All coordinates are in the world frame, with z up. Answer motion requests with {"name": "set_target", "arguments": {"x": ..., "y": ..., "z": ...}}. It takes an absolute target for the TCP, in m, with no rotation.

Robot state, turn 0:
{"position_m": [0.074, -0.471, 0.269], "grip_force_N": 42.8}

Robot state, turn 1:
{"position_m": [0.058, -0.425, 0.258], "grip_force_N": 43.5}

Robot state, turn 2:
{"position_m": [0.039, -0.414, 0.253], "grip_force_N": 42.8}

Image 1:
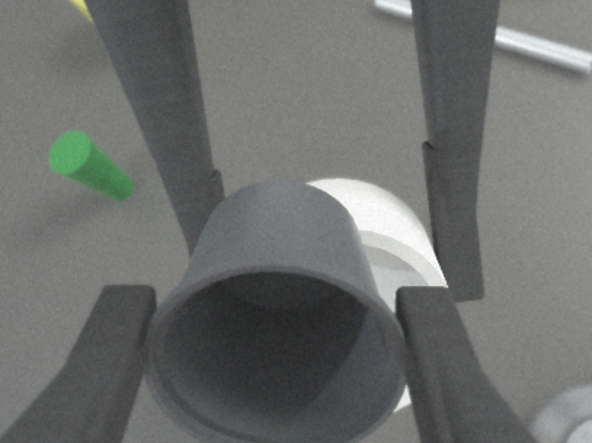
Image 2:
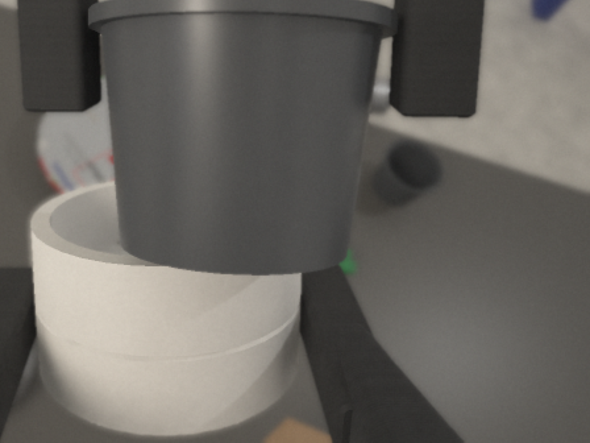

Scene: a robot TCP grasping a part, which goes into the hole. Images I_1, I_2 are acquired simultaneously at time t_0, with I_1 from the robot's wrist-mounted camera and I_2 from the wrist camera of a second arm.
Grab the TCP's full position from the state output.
[0.039, -0.414, 0.253]

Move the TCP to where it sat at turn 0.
{"name": "set_target", "arguments": {"x": 0.074, "y": -0.471, "z": 0.269}}
